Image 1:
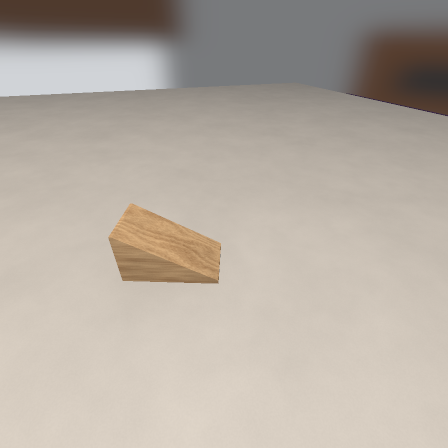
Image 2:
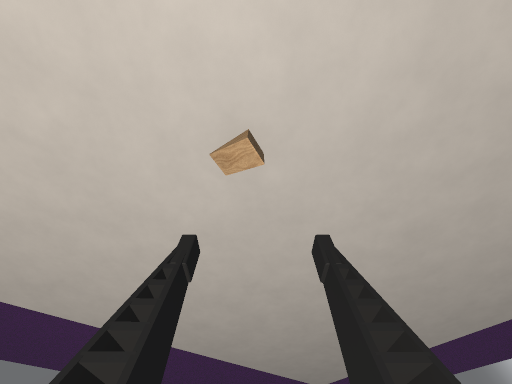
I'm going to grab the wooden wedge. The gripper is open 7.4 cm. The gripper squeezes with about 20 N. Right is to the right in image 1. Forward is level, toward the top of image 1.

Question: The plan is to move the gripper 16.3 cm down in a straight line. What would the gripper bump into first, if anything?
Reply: The wooden wedge
